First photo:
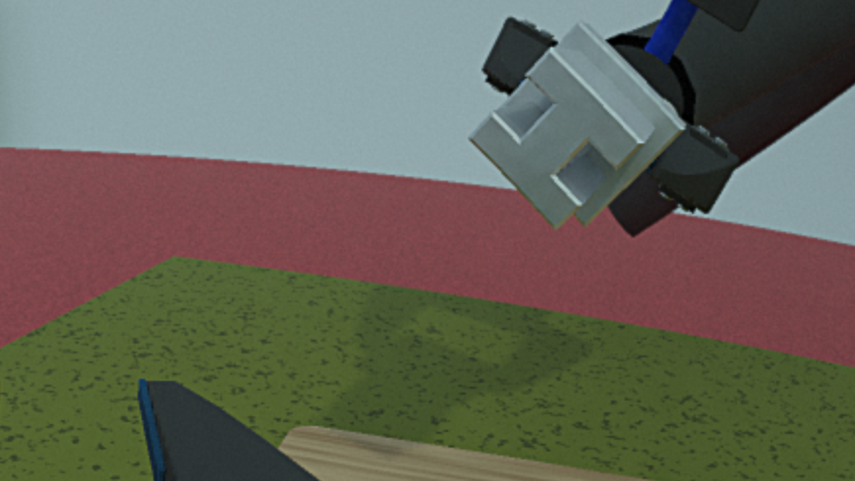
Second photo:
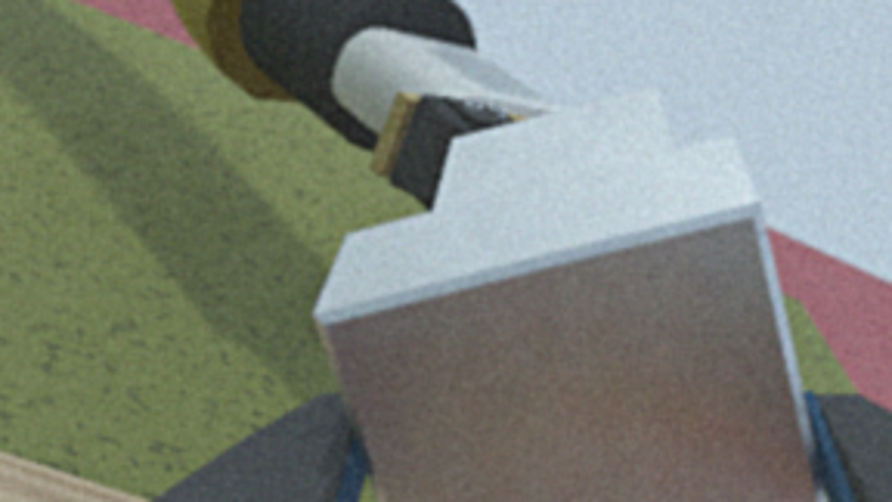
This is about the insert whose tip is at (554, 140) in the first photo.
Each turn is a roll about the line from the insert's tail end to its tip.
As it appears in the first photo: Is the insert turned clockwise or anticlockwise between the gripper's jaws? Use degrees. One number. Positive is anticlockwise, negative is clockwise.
-15
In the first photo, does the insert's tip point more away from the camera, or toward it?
Toward
